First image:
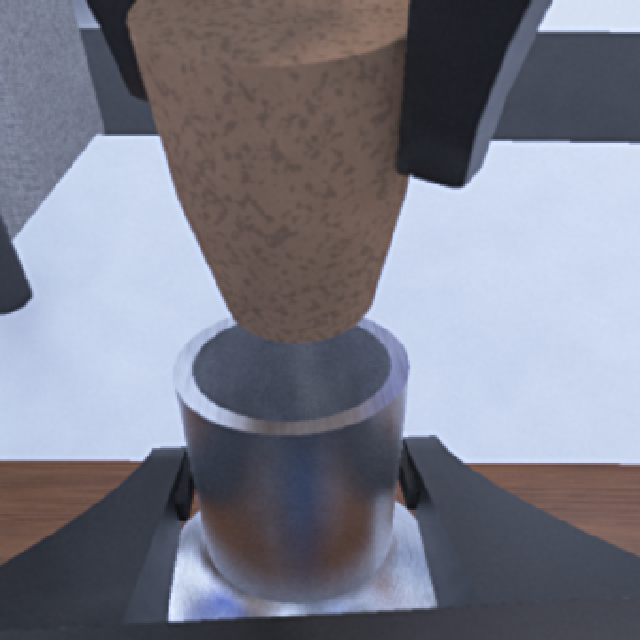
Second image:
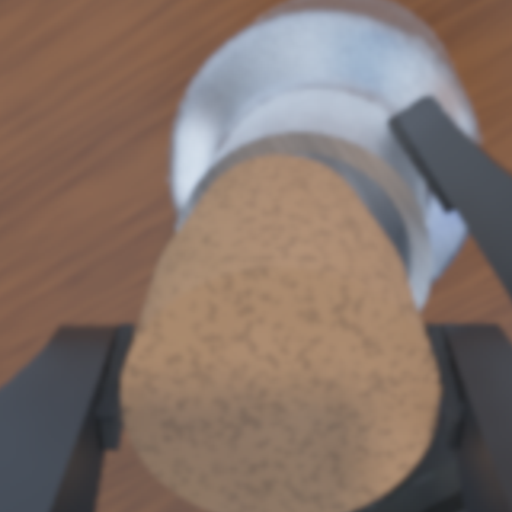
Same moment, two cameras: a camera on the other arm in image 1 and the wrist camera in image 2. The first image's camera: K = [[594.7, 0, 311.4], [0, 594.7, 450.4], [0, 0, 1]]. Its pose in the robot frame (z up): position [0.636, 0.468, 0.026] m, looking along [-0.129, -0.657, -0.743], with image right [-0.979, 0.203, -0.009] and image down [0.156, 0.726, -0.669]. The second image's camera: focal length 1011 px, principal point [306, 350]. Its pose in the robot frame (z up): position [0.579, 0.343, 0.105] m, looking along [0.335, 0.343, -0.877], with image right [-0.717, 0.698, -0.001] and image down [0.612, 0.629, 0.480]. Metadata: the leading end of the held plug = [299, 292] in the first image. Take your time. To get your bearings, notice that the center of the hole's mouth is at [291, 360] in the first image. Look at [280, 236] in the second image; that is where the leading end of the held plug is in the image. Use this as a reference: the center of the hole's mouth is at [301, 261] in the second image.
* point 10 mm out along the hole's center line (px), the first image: [289, 308]
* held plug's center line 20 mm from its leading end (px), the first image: [292, 180]
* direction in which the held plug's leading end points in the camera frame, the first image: [0.04, 0.60, 0.80]
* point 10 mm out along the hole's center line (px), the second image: [296, 282]
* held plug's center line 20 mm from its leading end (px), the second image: [280, 308]
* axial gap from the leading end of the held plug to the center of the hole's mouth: 9.4 mm
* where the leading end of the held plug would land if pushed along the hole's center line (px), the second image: [286, 219]
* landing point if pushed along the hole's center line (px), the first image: [301, 340]

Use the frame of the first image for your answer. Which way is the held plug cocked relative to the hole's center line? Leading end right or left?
right

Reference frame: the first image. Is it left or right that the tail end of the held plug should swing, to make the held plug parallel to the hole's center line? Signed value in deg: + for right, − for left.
2

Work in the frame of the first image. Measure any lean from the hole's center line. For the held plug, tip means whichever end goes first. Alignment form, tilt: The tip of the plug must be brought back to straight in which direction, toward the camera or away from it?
The tip must be brought back 12° toward the camera.

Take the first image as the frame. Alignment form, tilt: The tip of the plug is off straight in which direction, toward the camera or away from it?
The tip is off straight by 12° away from the camera.

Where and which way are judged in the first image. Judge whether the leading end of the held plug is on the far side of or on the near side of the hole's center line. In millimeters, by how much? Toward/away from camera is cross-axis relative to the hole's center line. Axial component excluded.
6.9 mm to the far side

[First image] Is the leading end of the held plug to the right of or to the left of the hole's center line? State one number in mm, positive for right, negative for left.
1.9

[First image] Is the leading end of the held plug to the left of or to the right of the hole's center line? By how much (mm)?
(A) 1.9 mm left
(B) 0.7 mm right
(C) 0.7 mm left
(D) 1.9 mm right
D

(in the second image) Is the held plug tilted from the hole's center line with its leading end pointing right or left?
left

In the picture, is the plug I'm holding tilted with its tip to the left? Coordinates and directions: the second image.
Yes
